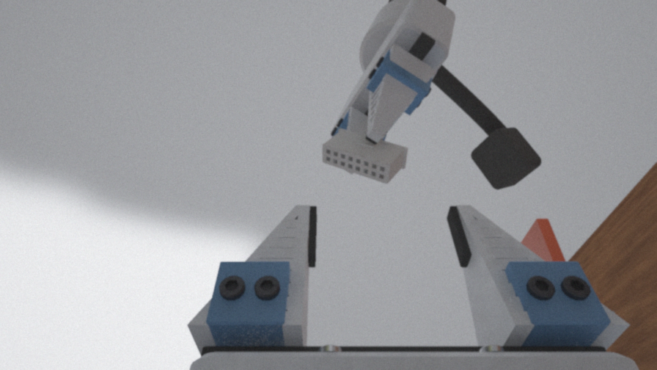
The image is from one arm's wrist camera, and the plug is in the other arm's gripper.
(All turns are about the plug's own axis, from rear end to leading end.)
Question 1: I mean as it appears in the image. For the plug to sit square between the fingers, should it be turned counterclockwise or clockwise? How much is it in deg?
29.3° clockwise
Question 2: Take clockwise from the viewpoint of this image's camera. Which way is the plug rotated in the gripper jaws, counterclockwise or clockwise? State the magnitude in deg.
29.3° counterclockwise
